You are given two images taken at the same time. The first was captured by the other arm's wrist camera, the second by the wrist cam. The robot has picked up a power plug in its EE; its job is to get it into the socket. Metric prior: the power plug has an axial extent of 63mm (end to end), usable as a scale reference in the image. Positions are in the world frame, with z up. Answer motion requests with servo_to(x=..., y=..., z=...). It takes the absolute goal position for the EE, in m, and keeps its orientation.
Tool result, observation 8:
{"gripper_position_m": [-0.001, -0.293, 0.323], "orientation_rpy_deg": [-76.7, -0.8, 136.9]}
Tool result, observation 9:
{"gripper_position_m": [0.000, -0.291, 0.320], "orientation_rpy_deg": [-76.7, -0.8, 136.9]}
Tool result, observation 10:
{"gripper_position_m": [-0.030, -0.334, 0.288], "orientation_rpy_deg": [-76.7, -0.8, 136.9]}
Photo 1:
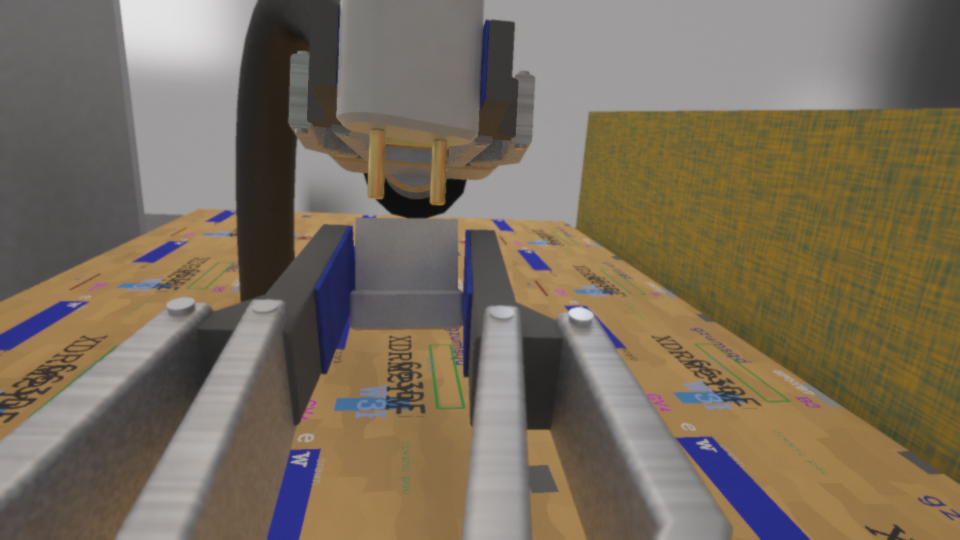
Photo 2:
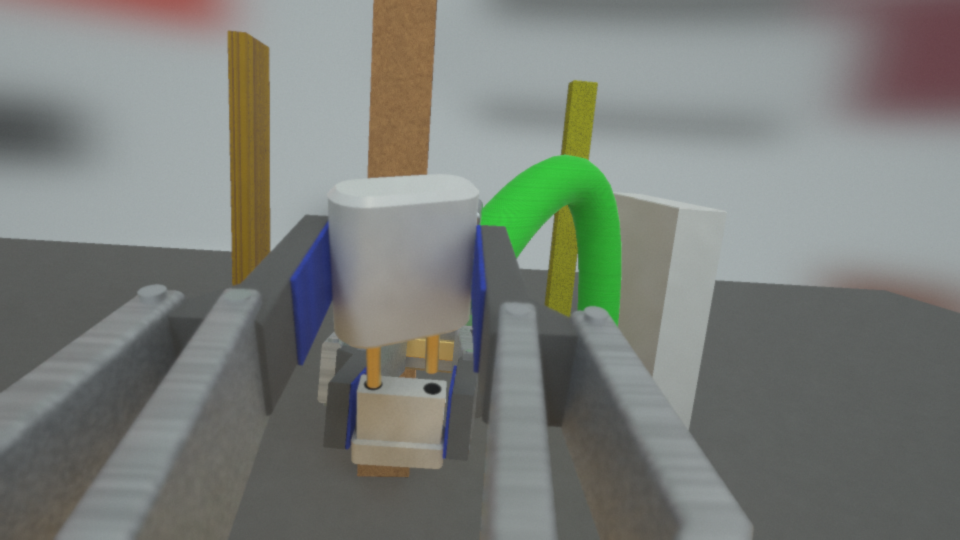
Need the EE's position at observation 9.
[0.000, -0.291, 0.320]
